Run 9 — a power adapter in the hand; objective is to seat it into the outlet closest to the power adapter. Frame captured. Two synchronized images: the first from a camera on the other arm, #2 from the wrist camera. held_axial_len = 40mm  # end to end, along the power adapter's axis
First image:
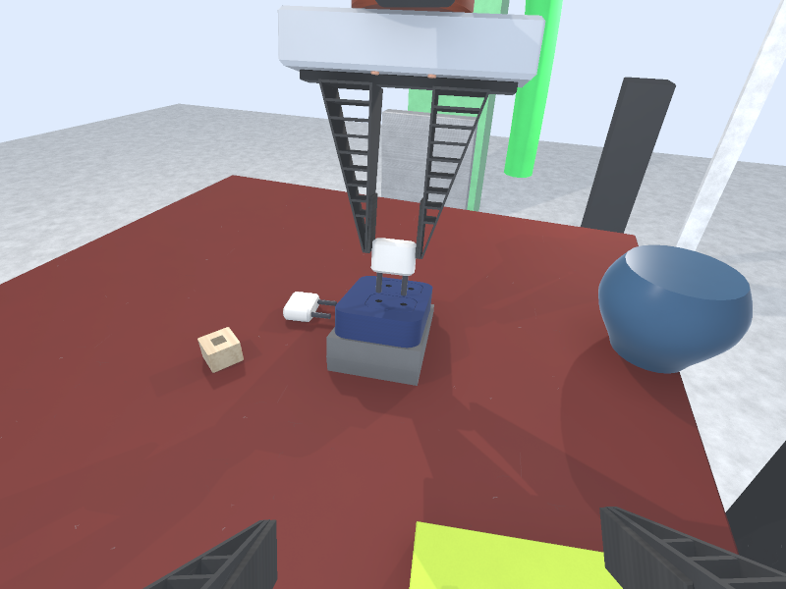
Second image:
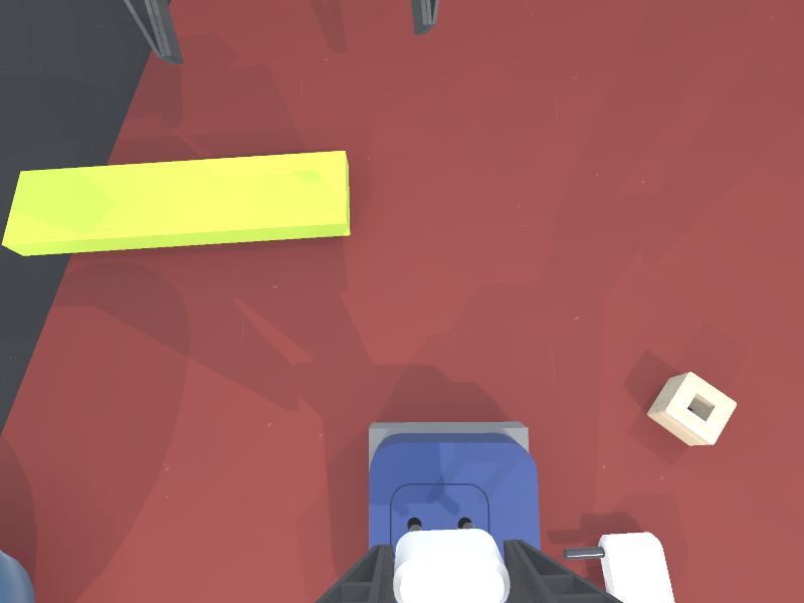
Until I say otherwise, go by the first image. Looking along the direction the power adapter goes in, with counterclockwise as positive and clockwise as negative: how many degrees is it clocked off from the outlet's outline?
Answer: 2°
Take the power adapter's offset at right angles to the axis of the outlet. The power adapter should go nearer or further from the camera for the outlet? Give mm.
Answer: Further, 1.3 mm.
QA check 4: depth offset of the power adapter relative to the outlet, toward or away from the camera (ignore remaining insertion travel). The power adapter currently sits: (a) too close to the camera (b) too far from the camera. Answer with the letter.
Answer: a
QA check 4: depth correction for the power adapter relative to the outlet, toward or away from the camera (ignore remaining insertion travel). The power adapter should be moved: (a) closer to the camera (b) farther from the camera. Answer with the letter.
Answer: b
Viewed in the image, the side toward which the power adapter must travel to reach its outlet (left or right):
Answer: Right
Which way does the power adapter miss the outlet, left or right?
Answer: left
